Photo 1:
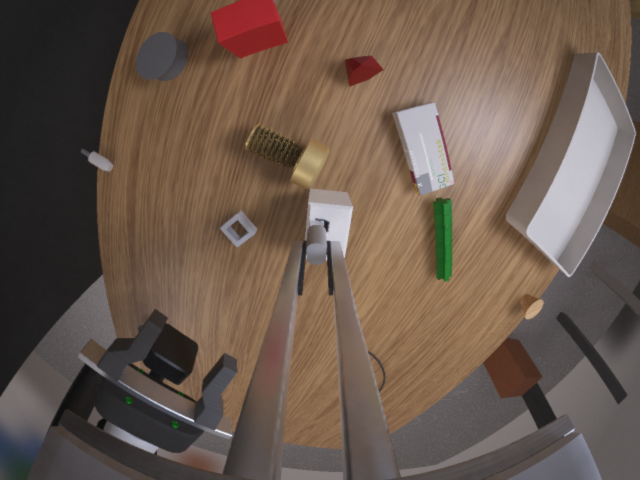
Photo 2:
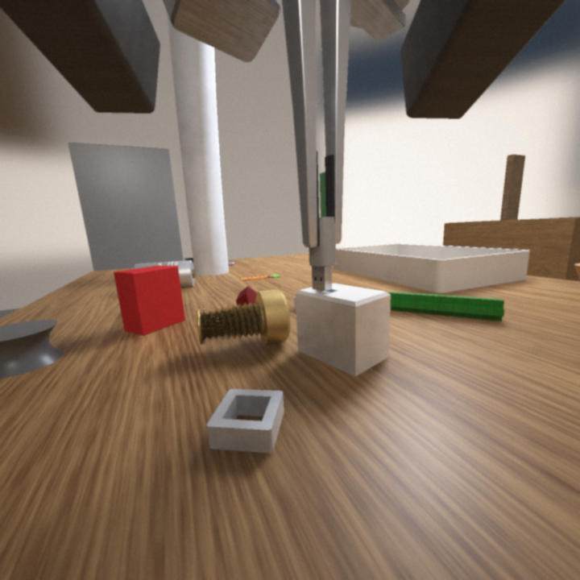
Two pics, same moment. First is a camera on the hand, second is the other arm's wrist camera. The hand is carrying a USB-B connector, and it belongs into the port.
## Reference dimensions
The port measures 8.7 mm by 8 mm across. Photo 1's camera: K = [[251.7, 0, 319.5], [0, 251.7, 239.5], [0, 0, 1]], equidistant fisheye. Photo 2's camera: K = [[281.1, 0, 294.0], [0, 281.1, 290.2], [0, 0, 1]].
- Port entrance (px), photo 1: (321, 226)
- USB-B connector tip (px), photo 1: (316, 226)
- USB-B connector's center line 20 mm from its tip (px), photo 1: (316, 241)
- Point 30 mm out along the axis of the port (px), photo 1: (322, 249)
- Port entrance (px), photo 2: (327, 290)
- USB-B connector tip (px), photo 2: (323, 289)
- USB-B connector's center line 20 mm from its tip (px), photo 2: (322, 248)
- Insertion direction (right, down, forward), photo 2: [0.04, 0.98, 0.22]
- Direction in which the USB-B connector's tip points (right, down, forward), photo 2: [0.05, 0.98, 0.21]
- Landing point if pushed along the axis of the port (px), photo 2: (323, 291)
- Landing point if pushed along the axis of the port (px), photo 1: (316, 225)
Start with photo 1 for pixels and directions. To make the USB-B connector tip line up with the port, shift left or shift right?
Right
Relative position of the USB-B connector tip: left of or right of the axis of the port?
Left
